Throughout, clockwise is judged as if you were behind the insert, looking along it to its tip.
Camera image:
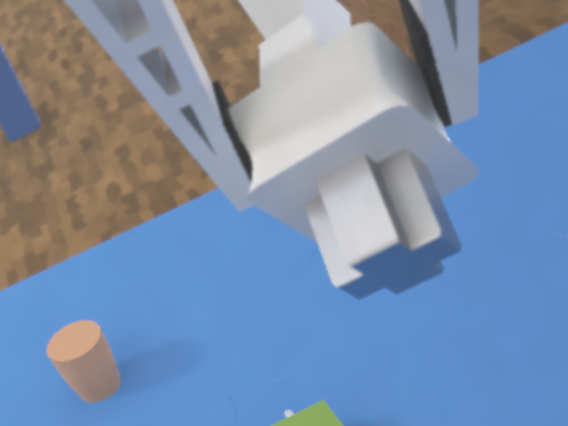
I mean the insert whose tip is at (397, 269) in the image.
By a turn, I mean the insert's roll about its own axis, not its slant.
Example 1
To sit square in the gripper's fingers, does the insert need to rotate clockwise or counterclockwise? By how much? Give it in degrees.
16° counterclockwise

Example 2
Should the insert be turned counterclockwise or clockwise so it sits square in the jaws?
counterclockwise
